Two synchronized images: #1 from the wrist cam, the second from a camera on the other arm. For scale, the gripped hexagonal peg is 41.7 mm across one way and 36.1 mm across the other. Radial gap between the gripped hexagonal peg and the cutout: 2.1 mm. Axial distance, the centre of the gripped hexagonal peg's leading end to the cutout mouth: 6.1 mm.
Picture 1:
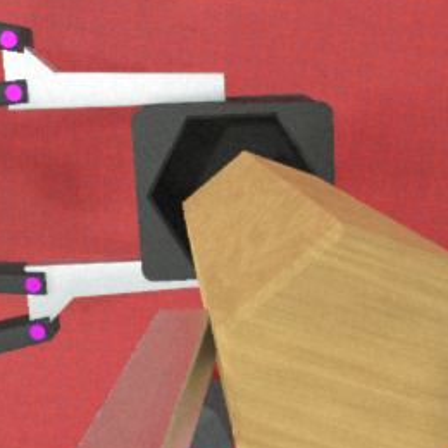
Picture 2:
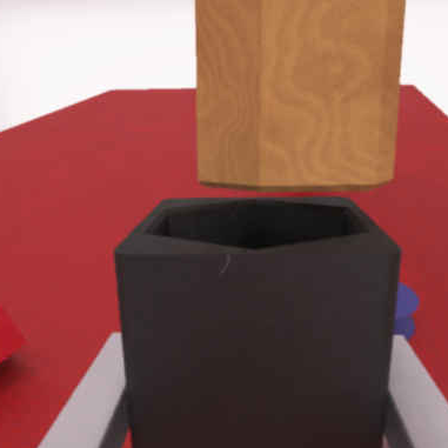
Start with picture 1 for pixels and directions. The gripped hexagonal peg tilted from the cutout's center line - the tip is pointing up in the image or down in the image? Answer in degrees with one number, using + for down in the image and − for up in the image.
0

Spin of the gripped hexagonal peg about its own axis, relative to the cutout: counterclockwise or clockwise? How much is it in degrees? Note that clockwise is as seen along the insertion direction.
Clockwise, 22°

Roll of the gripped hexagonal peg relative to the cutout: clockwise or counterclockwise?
Clockwise

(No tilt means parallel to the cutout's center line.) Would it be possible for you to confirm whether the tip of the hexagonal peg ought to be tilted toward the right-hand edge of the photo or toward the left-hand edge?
It ought to be tilted toward the right-hand edge.

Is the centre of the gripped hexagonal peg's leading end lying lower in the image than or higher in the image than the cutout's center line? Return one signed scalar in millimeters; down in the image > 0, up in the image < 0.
8.6

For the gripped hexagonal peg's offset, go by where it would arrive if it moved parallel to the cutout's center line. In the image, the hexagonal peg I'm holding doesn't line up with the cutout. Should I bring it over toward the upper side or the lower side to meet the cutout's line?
upper
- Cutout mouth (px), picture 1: [236, 192]
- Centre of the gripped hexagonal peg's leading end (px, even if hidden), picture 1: [257, 227]
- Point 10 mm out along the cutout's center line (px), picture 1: [238, 198]
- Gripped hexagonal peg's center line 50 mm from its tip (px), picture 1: [291, 274]
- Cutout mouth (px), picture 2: [254, 218]
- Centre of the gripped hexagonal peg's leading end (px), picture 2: [296, 185]
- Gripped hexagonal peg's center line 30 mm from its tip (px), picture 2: [300, 30]
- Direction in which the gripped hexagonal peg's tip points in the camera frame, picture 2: [0.01, 0.97, 0.25]
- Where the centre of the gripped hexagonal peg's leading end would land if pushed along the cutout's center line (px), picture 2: [295, 214]
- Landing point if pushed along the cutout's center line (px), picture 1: [255, 223]

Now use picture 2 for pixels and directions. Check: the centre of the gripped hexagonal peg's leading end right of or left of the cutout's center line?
Right

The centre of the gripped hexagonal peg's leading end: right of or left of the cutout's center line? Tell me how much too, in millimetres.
Right, 8.5 mm
